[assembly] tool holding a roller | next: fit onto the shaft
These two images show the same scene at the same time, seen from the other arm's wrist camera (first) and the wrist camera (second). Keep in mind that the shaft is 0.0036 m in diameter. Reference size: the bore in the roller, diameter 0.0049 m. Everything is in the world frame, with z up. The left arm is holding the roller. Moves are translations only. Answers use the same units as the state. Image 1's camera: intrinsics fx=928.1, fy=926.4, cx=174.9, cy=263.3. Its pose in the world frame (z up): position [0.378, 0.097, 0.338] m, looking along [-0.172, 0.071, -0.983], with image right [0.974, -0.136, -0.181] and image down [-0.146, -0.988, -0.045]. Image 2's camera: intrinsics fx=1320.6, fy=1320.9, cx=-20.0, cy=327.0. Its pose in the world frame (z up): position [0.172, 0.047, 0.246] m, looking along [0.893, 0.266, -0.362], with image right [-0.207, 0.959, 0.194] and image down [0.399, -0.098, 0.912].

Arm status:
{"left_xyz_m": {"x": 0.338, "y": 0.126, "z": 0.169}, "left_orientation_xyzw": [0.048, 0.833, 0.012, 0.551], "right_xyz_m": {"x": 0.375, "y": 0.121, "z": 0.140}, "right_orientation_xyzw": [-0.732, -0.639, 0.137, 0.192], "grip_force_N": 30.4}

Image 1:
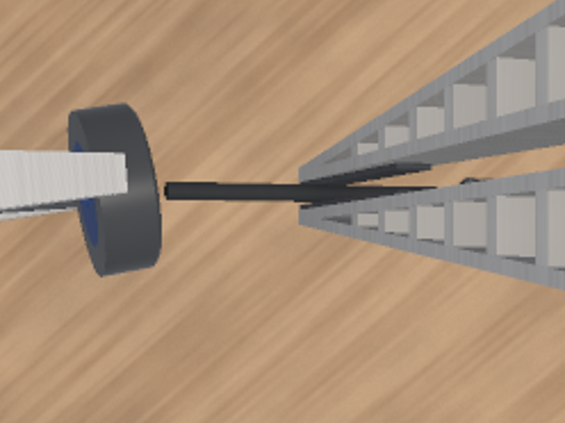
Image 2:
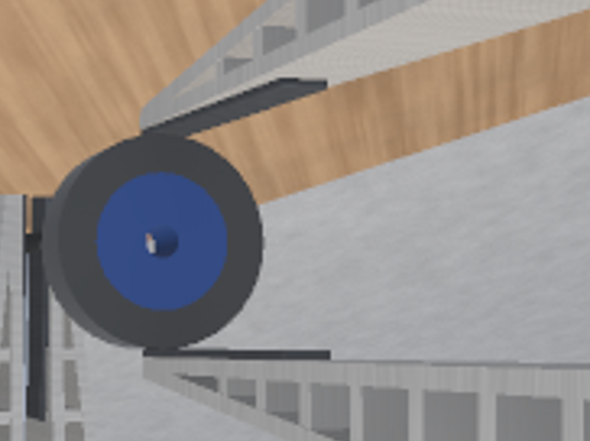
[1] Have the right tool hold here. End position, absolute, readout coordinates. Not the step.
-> {"x": 0.375, "y": 0.121, "z": 0.140}
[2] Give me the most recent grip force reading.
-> 30.4 N
